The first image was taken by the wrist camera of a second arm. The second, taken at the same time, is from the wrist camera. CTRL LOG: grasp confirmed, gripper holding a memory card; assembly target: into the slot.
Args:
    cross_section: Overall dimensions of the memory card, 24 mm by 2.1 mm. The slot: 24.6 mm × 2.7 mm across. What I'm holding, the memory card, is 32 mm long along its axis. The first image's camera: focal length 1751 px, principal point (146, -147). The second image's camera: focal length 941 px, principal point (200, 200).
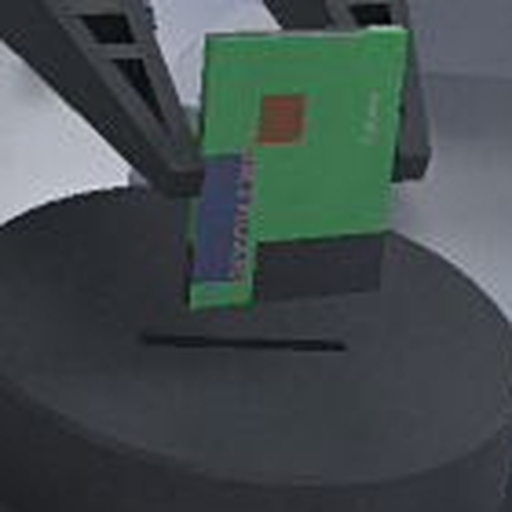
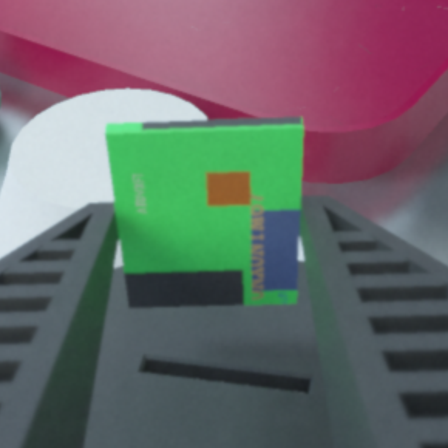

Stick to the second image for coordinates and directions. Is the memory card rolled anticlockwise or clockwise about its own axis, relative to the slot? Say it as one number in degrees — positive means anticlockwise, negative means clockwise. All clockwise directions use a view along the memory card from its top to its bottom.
12
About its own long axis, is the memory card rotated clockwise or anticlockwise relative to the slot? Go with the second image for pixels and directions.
Anticlockwise
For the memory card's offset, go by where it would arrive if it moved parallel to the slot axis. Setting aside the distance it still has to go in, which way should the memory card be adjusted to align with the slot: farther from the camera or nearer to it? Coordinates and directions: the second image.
Nearer
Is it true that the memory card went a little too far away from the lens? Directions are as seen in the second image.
Yes
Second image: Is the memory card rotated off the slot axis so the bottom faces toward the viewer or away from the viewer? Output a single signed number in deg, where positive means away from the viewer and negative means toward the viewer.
3
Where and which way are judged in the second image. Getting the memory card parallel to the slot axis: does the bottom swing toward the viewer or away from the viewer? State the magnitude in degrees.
3° toward
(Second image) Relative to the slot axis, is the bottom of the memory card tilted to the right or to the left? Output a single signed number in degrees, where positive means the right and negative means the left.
-1
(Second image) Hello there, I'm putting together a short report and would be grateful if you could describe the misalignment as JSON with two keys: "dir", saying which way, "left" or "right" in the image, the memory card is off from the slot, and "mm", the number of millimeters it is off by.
{"dir": "left", "mm": 1}
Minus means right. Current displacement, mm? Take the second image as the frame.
1 mm
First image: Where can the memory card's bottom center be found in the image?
(282, 296)
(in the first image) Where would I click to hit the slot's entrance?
(242, 340)
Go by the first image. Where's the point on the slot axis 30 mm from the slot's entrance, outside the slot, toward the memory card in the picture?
(275, 107)
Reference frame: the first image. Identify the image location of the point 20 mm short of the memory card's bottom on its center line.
(298, 132)
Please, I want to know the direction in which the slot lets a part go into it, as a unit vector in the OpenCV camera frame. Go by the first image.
[-0.11, 0.96, 0.25]
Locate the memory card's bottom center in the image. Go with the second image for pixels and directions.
(212, 301)
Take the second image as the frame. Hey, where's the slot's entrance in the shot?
(225, 373)
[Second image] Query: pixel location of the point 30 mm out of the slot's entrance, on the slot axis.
(214, 214)
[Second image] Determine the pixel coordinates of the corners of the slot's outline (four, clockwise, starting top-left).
(146, 356), (311, 376), (308, 391), (141, 370)
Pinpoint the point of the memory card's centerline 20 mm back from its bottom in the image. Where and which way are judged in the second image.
(207, 197)
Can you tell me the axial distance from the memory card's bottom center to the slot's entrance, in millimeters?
9
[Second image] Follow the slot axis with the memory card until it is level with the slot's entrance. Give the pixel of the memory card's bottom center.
(215, 344)
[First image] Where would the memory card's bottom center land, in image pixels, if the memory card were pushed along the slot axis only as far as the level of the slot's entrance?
(272, 365)
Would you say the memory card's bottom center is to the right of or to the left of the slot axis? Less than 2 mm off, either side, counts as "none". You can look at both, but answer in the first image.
Right
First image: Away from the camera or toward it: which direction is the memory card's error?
Toward the camera.
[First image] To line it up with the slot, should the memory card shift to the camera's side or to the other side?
the other side
